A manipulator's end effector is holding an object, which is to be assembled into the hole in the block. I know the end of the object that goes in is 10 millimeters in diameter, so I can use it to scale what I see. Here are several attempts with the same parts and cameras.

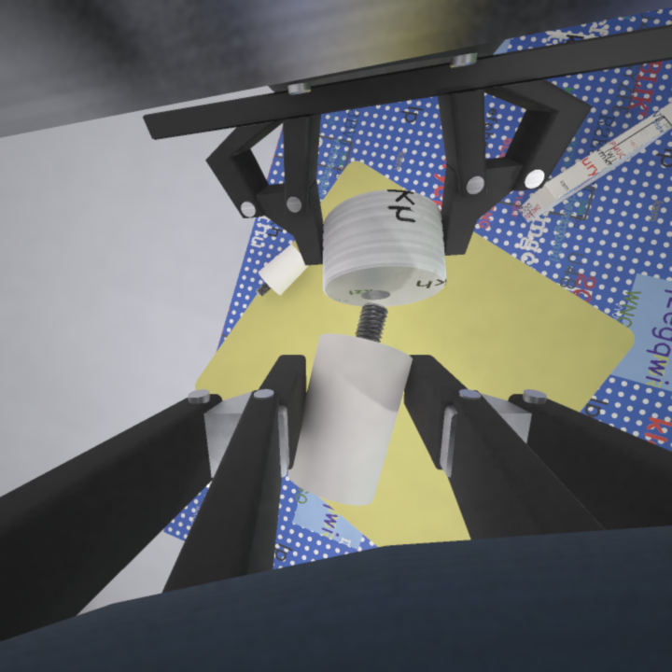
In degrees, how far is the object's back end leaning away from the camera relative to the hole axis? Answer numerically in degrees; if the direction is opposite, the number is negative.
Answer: -4
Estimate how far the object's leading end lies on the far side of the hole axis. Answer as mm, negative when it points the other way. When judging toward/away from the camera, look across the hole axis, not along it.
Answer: -0.1
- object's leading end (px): (375, 307)
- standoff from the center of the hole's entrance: 4.9 mm

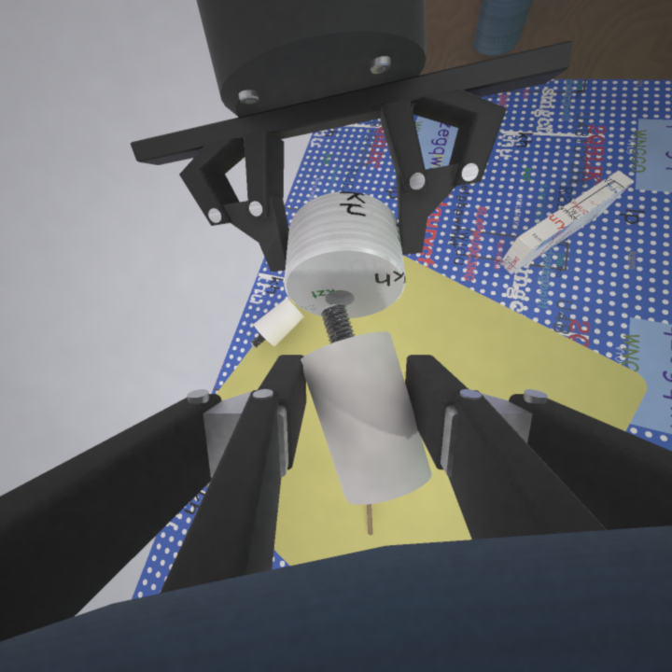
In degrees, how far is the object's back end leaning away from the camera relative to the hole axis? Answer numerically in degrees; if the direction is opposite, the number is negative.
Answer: 11
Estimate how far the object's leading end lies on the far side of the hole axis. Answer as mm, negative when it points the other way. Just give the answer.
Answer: 1.5
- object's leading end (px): (332, 308)
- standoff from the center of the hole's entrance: 3.3 mm

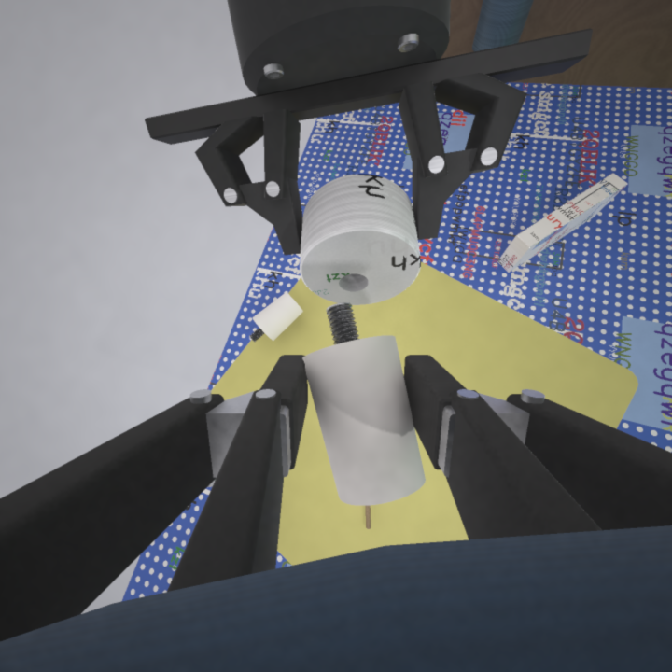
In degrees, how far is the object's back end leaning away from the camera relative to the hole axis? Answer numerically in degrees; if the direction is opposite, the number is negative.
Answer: 15
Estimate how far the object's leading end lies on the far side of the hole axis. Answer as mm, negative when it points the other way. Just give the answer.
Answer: 2.5
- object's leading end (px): (338, 307)
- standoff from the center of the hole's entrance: 8.6 mm

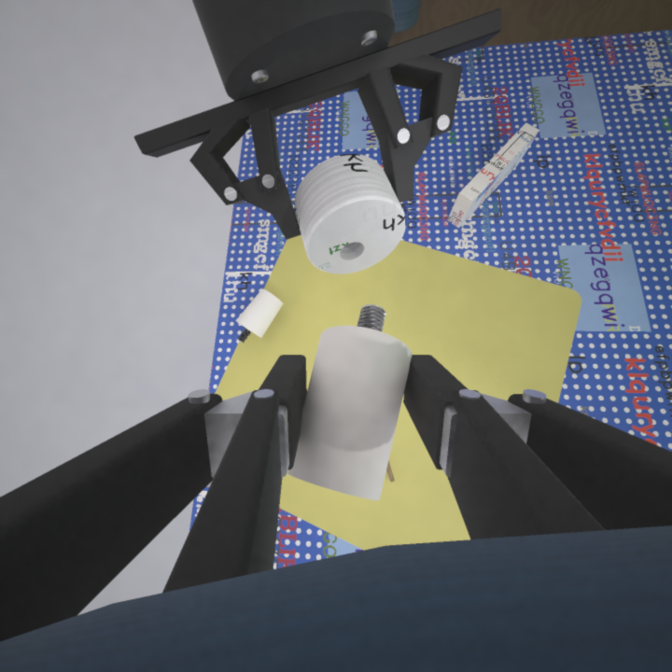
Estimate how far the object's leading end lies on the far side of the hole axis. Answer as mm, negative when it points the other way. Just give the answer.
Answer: 0.1
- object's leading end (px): (373, 310)
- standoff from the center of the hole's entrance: 29.7 mm

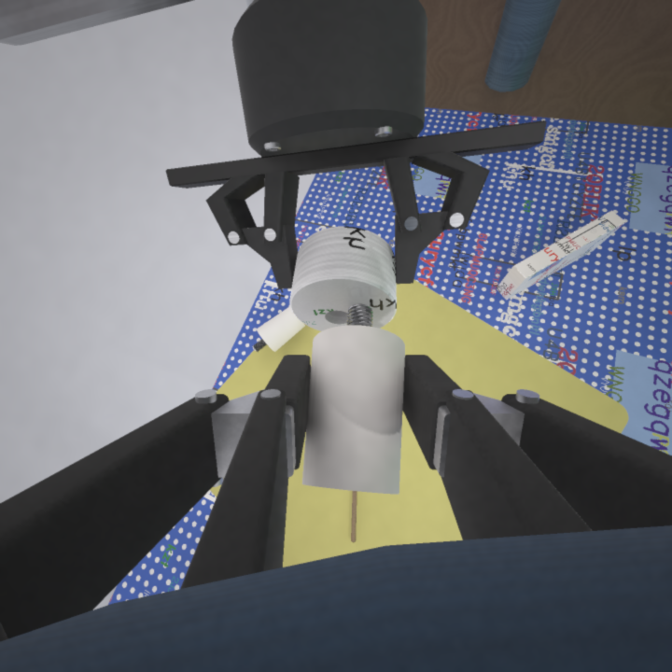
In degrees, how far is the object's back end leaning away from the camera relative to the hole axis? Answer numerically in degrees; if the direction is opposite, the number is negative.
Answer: 1
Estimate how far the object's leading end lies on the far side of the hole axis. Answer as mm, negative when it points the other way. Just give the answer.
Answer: -7.0
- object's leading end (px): (360, 310)
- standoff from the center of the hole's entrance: 0.3 mm

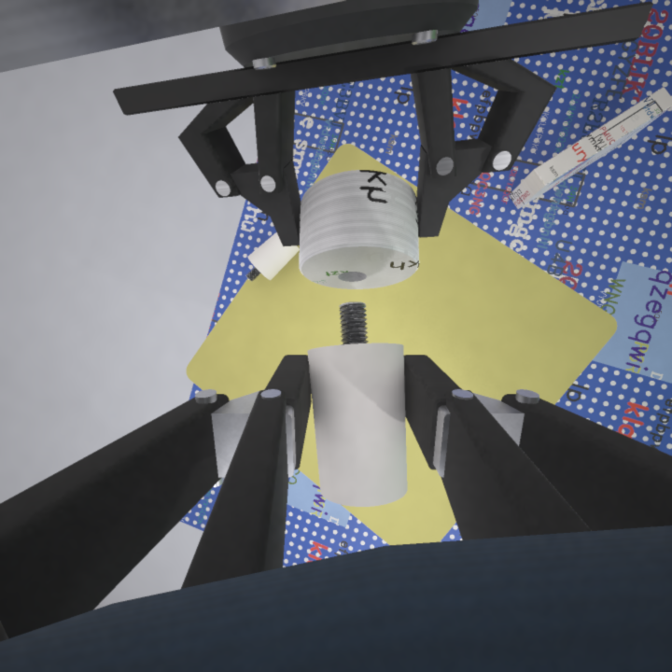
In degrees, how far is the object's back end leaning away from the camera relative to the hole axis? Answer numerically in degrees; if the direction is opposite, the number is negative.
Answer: 0
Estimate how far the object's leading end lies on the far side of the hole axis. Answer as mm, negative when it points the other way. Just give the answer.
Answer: -3.1
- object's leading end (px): (352, 305)
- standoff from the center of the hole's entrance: 11.7 mm

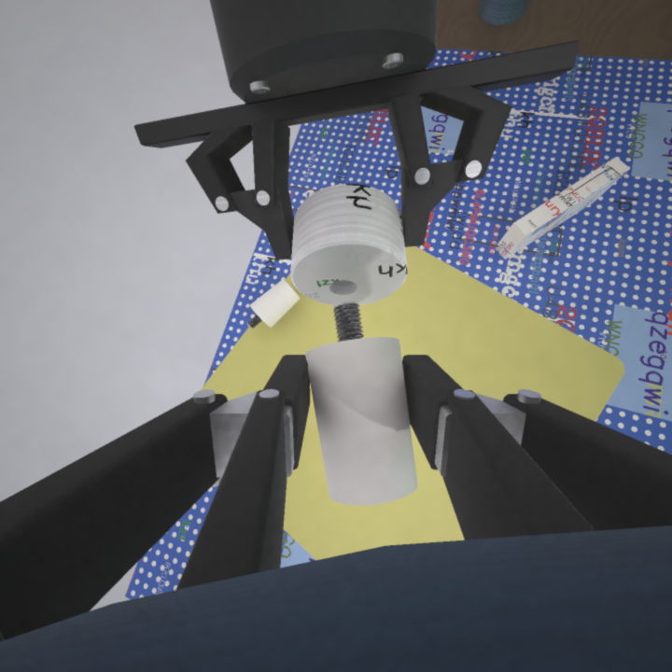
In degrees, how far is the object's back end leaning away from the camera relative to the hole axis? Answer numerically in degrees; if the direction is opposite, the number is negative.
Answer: 9
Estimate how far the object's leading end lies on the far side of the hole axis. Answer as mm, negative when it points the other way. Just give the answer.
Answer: -1.8
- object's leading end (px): (345, 306)
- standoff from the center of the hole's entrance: 8.7 mm

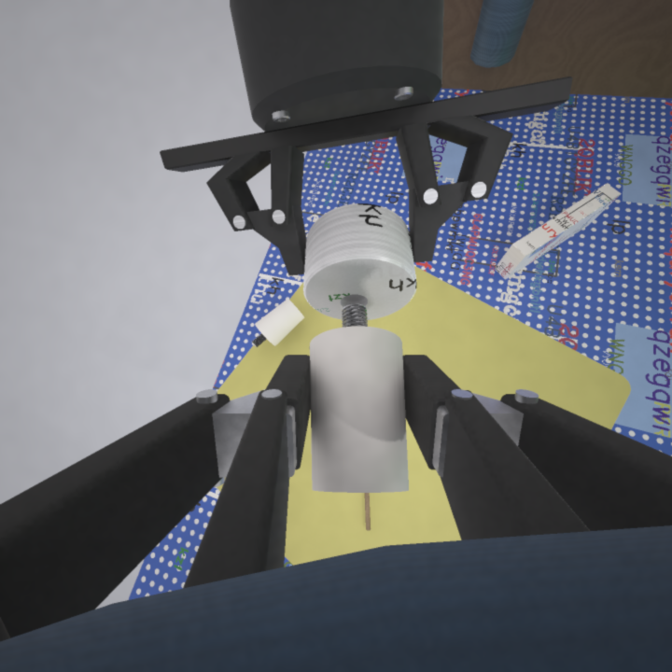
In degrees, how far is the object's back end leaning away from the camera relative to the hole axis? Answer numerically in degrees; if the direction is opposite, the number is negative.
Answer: 0
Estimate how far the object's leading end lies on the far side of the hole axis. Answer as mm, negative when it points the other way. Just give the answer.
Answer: 0.0
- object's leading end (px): (354, 309)
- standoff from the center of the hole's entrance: 3.3 mm
